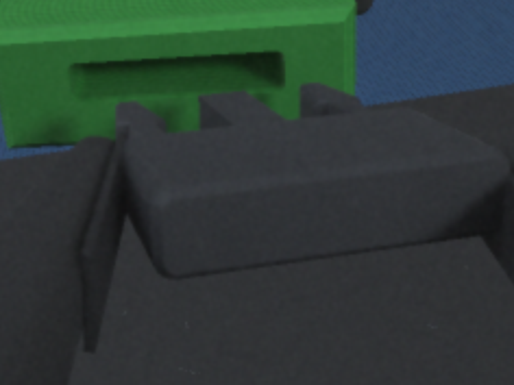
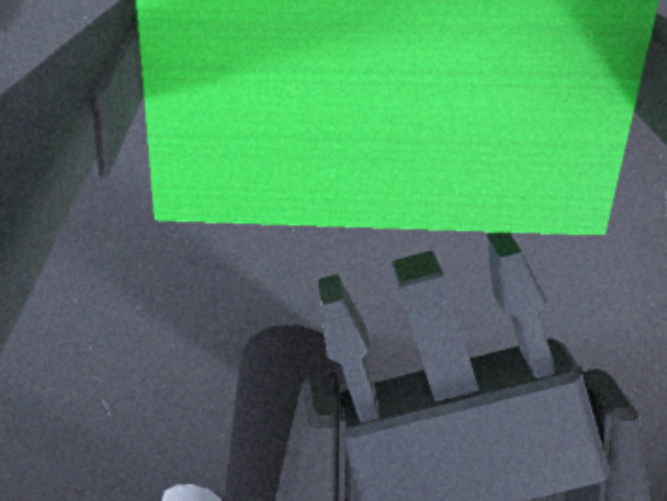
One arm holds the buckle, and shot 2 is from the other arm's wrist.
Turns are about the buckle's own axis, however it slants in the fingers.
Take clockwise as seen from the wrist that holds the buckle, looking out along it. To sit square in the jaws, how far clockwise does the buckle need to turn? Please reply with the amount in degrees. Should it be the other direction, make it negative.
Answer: 3
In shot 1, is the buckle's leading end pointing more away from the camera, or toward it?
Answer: Away
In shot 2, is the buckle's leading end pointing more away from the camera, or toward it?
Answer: Toward
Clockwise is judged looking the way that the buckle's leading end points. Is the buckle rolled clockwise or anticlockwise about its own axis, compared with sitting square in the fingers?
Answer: Anticlockwise
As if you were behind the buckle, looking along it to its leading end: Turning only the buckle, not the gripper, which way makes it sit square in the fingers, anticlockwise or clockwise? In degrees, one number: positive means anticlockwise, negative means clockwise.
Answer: -3
